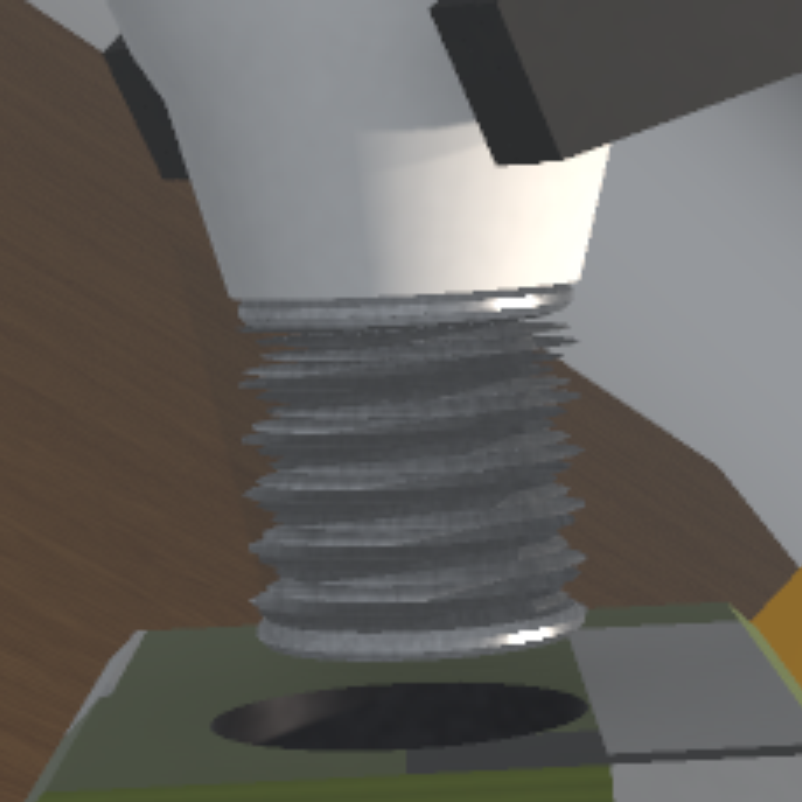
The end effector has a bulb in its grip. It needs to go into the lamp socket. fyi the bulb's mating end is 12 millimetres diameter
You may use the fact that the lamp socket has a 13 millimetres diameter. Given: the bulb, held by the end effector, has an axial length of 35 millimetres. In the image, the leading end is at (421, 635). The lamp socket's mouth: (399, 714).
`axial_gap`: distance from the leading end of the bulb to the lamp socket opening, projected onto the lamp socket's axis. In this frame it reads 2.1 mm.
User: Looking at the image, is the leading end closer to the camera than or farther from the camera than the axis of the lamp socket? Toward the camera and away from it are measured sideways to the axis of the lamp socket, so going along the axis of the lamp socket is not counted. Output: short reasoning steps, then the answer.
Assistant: Leading end at (421, 635), lamp socket at (399, 714)
Gap along the axis ≈ 2.1 mm
Pushed straight in, it lands at (424, 695)
Its miss has a component of 18.1 px farther from the camera
Scale that way ≈ 4.95 px/mm
Offset = 18.1 / 4.95 = 3.7 mm
Answer: Farther

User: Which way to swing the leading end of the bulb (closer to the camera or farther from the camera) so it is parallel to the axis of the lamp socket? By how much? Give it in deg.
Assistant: 0°
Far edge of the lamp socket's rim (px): (398, 683)
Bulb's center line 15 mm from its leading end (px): (400, 197)
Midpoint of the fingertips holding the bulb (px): (310, 101)
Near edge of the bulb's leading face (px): (423, 661)
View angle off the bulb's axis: 81°
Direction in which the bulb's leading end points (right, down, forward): [0.05, 0.97, 0.25]
